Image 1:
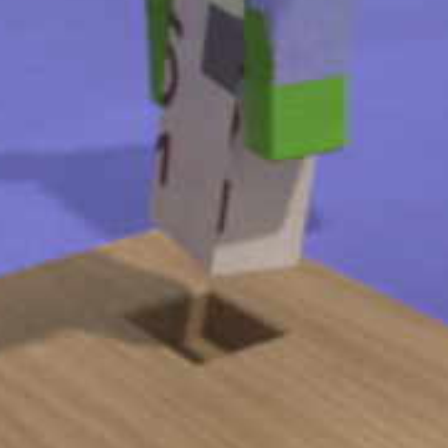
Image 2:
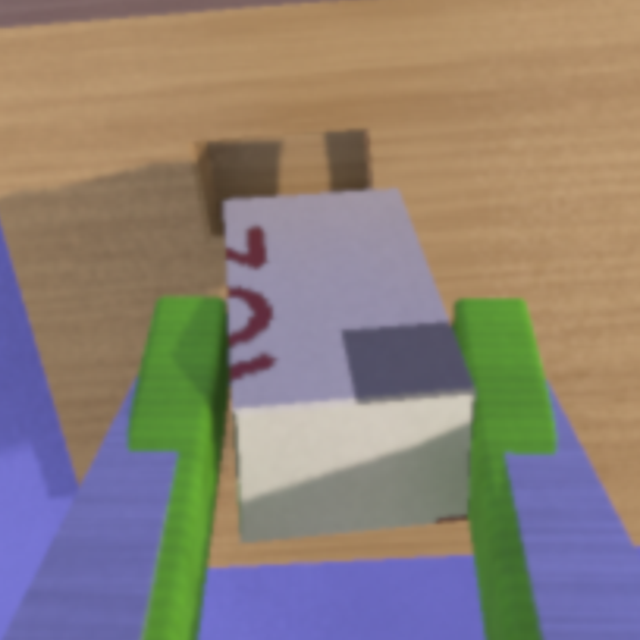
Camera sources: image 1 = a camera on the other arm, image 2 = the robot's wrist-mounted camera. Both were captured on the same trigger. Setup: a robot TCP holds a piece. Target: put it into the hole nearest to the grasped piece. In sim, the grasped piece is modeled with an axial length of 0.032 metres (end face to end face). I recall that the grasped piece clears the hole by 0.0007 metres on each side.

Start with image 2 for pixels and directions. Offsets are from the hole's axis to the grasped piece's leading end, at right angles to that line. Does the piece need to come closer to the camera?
No.

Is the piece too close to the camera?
Yes.

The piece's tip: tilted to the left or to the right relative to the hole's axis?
left

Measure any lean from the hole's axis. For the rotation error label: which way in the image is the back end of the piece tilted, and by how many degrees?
Right, 6°

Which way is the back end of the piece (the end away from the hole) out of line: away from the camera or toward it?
Toward it

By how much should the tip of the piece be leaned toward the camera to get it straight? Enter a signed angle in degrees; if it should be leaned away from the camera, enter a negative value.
9°

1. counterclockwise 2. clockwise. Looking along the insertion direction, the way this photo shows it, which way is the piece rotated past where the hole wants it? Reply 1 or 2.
2

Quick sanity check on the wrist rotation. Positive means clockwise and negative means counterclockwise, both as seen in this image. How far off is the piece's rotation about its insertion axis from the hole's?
5°

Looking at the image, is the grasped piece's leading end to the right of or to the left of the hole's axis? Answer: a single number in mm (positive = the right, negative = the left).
3.4

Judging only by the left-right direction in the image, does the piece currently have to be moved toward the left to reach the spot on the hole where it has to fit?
Yes
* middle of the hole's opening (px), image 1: [202, 323]
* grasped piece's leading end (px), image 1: [220, 243]
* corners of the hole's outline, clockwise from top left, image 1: [122, 314], [207, 287], [287, 332], [197, 362]
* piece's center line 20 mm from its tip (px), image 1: [241, 94]
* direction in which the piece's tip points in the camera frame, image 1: [-0.09, 0.88, 0.47]
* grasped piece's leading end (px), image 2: [312, 245]
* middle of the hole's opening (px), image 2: [284, 188]
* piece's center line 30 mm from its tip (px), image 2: [353, 453]
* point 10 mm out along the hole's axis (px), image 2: [280, 245]
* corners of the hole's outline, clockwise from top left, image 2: [193, 145], [363, 132], [372, 229], [211, 240]
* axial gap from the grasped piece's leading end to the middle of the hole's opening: 12.1 mm
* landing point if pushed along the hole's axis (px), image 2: [314, 176]
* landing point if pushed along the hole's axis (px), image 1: [226, 328]
